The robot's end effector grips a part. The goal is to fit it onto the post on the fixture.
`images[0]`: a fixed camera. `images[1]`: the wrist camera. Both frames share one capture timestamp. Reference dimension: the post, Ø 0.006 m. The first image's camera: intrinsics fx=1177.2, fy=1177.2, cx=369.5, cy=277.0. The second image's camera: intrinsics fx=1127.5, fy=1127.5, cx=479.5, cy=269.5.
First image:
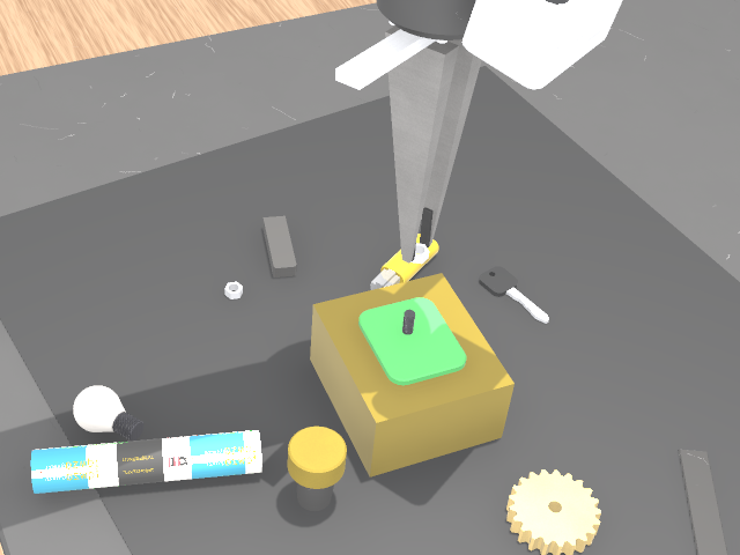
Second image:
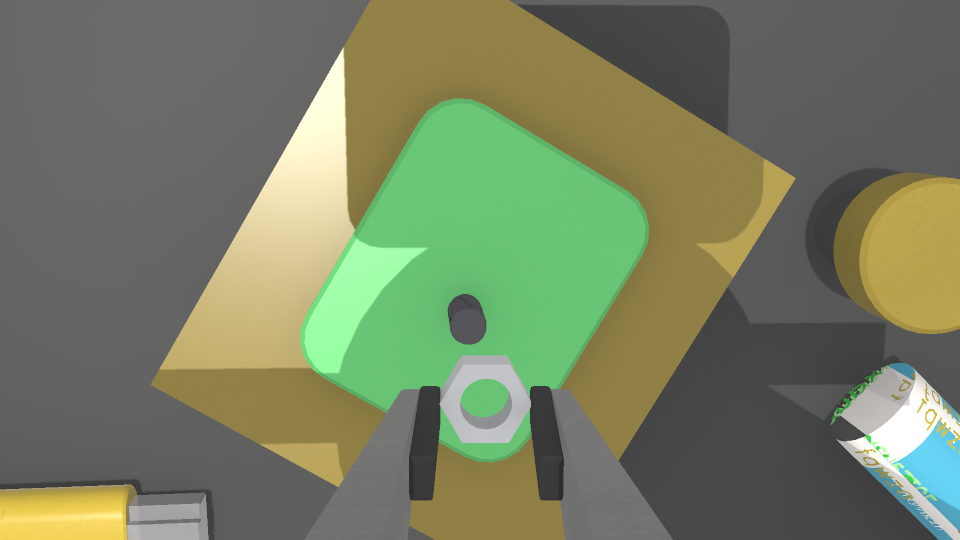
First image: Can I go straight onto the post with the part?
Yes. It's lined up and straight, so push it straight on.

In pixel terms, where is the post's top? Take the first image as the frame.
[409, 313]

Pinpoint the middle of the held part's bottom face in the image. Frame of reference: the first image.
[417, 257]

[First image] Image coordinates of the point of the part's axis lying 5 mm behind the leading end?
[418, 249]

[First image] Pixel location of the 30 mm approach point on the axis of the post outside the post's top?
[415, 271]

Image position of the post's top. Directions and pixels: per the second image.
[468, 327]

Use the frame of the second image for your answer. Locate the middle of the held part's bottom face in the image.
[483, 392]

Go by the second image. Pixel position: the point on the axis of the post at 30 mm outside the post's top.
[478, 373]

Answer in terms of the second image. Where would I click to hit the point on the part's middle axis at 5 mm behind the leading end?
[486, 403]

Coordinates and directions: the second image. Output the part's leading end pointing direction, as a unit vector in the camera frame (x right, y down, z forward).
[-0.05, -0.15, 0.99]

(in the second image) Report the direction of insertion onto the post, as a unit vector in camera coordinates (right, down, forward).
[-0.05, -0.15, 0.99]

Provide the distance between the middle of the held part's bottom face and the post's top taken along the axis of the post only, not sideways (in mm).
40.1 mm

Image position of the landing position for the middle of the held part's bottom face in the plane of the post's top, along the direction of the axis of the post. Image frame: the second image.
[468, 327]

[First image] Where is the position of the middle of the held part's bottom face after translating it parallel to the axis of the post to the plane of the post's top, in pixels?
[409, 313]

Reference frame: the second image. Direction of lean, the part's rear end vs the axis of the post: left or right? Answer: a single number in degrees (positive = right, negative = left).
0
